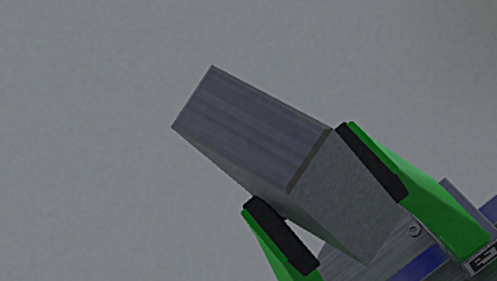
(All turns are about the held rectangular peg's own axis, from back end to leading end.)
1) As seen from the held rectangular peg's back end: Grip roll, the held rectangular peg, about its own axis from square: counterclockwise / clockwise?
Clockwise

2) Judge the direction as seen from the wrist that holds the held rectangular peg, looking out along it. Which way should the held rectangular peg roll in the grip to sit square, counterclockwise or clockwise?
Counterclockwise

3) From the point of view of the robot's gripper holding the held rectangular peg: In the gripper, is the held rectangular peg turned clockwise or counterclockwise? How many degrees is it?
17.4 deg clockwise

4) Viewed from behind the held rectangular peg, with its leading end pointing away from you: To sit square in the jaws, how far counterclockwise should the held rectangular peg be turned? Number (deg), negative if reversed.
+17.4
